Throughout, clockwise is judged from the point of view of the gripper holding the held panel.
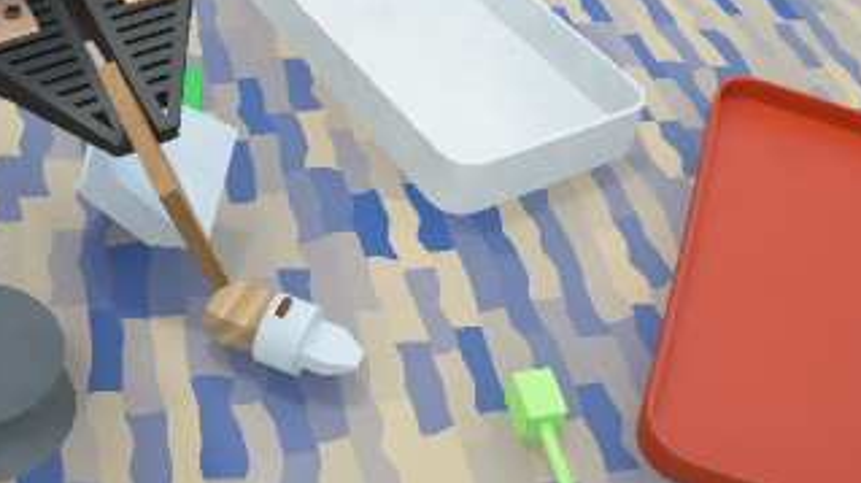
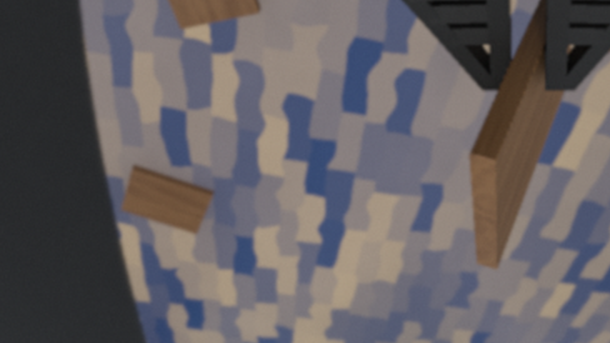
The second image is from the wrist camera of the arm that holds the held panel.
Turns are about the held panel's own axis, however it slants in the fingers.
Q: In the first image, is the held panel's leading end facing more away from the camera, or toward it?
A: toward
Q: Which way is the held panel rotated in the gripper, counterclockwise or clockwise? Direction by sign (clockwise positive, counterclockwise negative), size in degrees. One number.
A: 18
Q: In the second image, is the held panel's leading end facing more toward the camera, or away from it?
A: away
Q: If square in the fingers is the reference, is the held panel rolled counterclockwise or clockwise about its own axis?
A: clockwise
